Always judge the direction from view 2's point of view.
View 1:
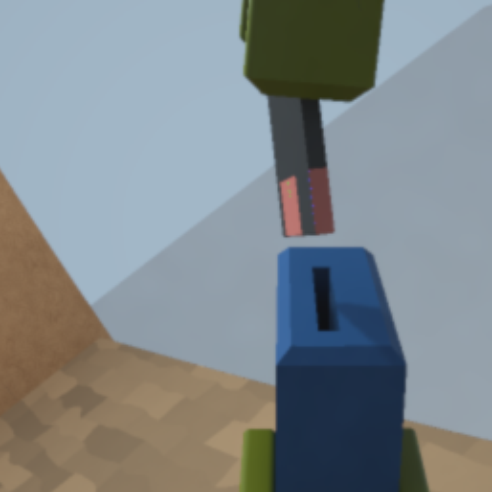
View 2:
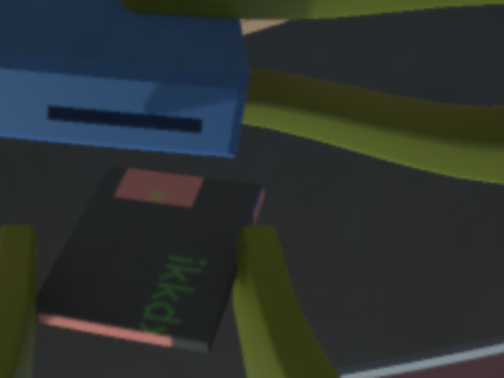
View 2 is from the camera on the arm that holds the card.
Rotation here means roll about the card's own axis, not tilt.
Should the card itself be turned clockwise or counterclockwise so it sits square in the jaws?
Clockwise
